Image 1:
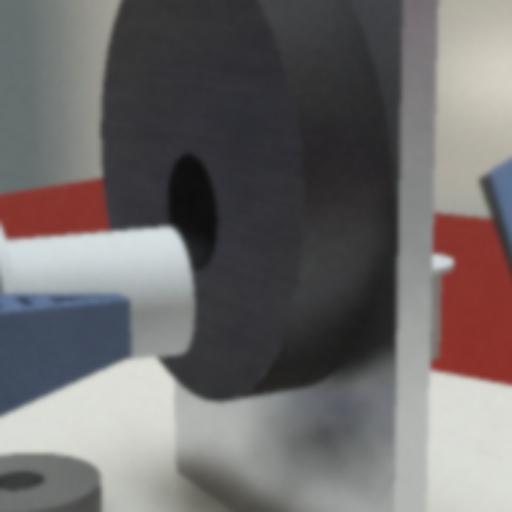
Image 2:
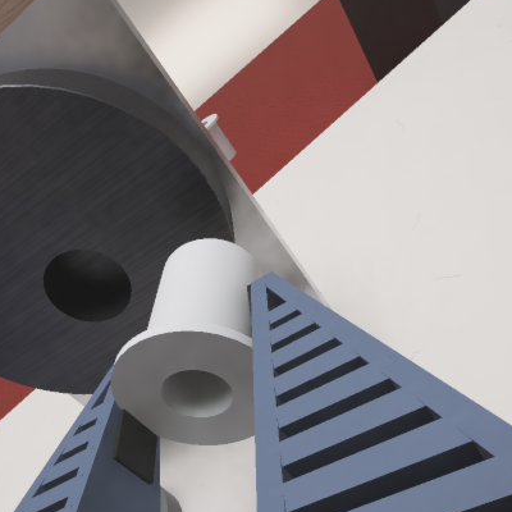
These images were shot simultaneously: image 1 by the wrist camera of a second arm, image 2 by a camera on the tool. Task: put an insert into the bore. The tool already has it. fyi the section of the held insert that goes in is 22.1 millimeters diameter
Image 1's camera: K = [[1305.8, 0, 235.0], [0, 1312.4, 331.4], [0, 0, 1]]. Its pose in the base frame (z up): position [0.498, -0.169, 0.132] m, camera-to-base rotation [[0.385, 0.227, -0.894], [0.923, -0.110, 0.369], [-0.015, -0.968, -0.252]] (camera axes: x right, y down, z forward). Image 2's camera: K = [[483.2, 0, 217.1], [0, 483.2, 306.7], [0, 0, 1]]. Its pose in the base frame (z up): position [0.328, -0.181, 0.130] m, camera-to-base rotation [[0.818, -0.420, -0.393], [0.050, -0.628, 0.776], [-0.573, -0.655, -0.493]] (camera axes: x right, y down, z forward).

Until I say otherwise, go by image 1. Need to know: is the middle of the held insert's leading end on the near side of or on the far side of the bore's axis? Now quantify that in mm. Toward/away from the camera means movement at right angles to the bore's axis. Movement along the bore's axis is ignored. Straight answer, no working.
Near side, 35 mm

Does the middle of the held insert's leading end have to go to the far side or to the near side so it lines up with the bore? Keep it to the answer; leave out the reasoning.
Far side

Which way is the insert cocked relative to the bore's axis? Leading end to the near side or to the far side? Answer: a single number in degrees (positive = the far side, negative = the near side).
-7

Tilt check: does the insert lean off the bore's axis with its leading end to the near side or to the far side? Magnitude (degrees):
Near side, 7 degrees
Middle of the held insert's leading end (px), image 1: [173, 290]
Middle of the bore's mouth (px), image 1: [191, 212]
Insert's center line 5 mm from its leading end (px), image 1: [146, 293]
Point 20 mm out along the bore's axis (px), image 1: [101, 221]
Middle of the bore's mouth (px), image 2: [87, 287]
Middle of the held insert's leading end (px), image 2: [212, 281]
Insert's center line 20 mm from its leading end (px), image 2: [203, 344]
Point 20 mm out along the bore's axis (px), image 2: [71, 333]
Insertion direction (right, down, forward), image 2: [-0.02, -0.59, 0.81]
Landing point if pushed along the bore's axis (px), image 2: [211, 235]
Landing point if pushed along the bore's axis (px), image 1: [281, 277]

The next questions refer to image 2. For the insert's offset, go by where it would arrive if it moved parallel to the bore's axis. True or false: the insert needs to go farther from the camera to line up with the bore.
True

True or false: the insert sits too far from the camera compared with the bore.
False

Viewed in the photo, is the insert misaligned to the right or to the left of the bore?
Right

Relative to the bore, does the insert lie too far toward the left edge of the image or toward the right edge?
It lies too far toward the right edge.

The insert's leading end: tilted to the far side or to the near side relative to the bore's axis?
Near side

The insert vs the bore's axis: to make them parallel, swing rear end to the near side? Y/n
Yes
